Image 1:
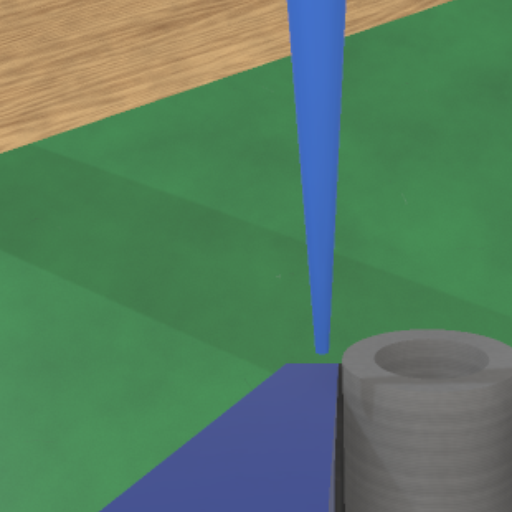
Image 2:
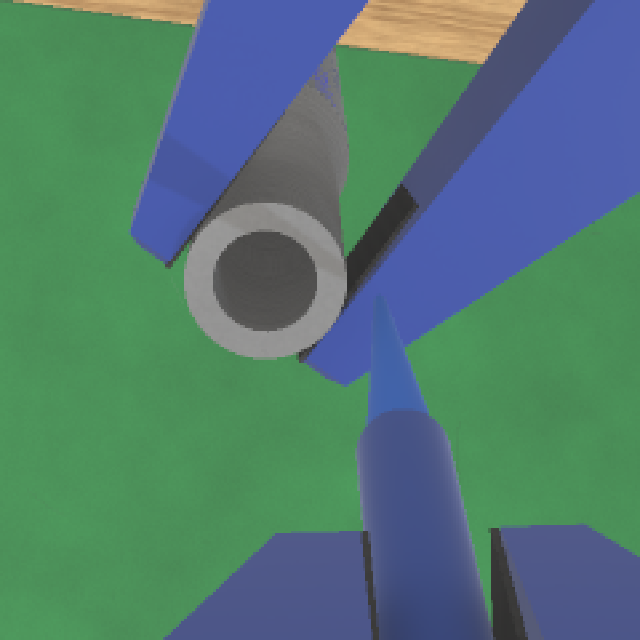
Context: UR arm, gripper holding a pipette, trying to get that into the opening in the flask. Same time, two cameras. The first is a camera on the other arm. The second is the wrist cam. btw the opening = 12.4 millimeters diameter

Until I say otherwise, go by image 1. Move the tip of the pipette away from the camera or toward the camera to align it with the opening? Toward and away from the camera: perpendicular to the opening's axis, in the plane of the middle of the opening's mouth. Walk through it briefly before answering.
Image 1: tip at (322, 351), opening at (431, 358)
Image 2: tip at (379, 300), opening at (265, 281)
Let g be the gap along the axis, d the offset away from image 1's camera, and s the offset to the right in image 1
s ≈ -11.4 mm
In image 1 it looks 0.4 mm out along the axis: 0.94 g + 0.34 d + 0.02 s = 0.4
In image 2 it looks 1.4 mm out along the axis: 0.3 g + 0.79 d - 0.53 s = 1.4
Solving: g = 3.2 mm, d = -7.1 mm
Final answer: Away
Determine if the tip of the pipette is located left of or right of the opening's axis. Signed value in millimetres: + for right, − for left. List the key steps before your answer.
Tip at (322, 351), opening at (431, 358)
Gap along the axis ≈ 3.2 mm
Pushed straight in, it lands at (322, 382)
Its miss has a component of 108.9 px left
Scale that way ≈ 9.53 px/mm
Offset = 108.9 / 9.53 = 11.4 mm
Final answer: -11.4
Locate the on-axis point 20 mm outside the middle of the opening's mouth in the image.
(430, 175)
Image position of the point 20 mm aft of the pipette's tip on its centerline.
(319, 156)
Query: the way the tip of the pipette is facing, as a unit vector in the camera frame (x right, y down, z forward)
[0.02, 1.00, 0.09]
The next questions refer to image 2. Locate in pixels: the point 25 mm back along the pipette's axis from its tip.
(391, 377)
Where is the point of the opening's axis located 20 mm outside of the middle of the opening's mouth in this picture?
(261, 337)
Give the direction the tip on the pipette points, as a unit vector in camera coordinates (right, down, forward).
[0.03, -0.19, 0.98]
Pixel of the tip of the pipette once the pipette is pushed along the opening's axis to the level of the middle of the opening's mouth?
(378, 292)
